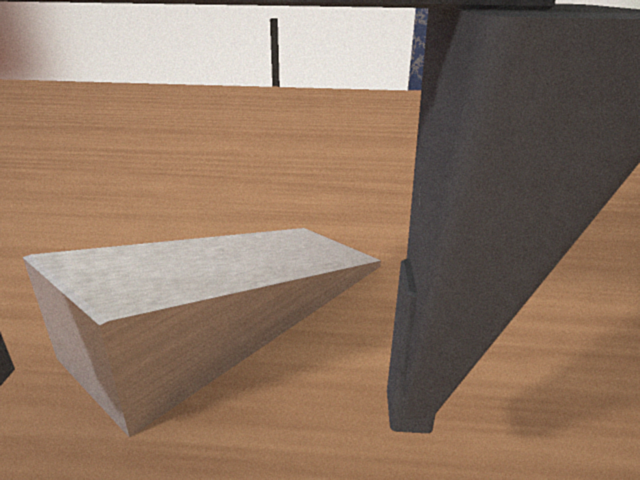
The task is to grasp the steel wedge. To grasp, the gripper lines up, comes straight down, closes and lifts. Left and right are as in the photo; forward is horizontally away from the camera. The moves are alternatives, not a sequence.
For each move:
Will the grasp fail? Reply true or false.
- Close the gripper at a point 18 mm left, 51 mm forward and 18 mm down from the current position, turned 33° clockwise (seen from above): false
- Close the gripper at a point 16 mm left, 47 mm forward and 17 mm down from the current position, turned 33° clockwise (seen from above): false
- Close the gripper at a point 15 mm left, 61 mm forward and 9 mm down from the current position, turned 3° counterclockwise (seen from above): true
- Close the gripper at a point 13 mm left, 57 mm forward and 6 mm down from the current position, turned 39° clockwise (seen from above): false
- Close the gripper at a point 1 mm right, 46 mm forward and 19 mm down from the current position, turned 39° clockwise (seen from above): false
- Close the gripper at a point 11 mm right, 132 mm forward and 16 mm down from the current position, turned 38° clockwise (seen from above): true
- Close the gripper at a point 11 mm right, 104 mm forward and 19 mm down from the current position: true
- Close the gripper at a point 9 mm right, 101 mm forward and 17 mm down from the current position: true
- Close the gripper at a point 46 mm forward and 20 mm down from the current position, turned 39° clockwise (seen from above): false
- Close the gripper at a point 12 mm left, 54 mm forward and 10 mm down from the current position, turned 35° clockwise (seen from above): false
